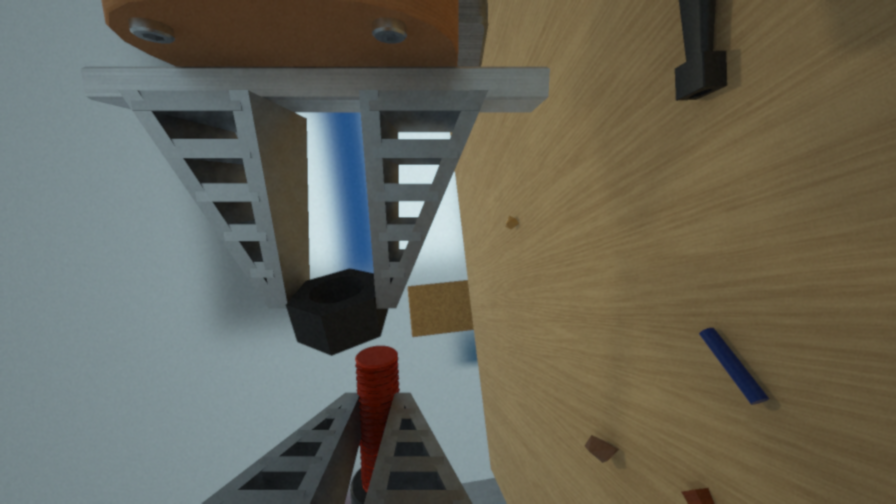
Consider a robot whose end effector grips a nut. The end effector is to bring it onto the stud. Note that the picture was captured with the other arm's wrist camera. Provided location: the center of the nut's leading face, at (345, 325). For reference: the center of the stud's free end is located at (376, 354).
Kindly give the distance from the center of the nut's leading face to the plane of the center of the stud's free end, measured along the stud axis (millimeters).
12 mm
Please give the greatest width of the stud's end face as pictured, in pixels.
43 px
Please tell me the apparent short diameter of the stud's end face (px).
20 px
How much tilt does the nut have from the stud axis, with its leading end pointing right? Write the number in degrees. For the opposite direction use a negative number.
7.4
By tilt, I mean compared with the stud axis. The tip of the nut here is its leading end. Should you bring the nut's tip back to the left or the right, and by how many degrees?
The left, 7.4°
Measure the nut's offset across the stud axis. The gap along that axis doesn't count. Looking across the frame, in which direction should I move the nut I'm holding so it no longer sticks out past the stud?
To the right.
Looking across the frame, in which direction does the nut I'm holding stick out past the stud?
To the left.
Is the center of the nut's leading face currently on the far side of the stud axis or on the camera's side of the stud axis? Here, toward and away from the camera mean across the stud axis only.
Camera's side
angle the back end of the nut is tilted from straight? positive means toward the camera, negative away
+10.2°
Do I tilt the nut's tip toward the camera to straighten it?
Yes.
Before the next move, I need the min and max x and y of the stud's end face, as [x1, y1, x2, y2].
[355, 344, 398, 365]
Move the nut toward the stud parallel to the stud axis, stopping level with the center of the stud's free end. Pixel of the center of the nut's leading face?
(348, 371)
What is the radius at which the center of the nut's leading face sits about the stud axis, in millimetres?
10 mm
